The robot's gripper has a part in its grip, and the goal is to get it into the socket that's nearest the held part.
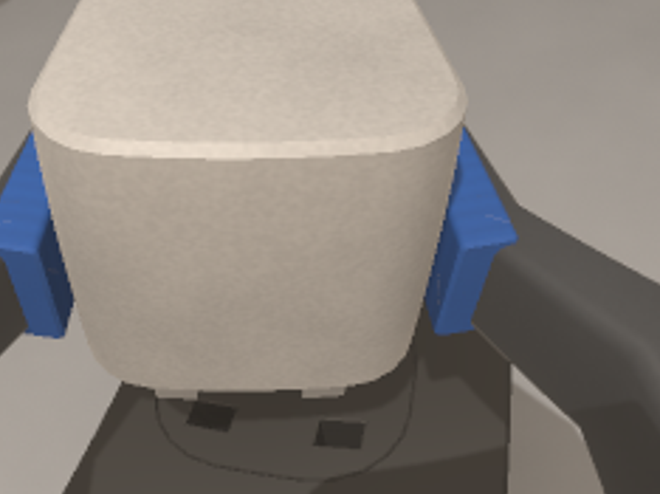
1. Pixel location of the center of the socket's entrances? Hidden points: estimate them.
(286, 382)

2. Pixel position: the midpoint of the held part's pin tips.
(249, 345)

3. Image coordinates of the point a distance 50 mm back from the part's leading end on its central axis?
(247, 122)

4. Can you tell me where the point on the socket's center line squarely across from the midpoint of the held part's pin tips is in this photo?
(278, 351)

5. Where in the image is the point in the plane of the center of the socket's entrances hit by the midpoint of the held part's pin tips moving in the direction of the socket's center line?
(260, 376)

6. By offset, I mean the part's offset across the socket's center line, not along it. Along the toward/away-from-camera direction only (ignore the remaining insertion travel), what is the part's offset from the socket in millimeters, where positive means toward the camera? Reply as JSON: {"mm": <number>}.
{"mm": -2.7}

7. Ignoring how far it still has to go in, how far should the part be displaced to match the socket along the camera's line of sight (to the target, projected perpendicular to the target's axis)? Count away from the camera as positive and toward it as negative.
-2.7 mm

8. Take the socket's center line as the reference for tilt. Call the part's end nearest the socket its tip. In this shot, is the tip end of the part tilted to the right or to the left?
It's tilted to the left.

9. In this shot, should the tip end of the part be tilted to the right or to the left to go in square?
It should be tilted to the right.

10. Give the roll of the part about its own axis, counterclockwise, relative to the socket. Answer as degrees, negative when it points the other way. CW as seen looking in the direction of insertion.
15.8

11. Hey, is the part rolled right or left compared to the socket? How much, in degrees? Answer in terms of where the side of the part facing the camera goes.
right, 15.8°

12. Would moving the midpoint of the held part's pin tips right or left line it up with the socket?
right

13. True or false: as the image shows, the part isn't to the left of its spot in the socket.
False
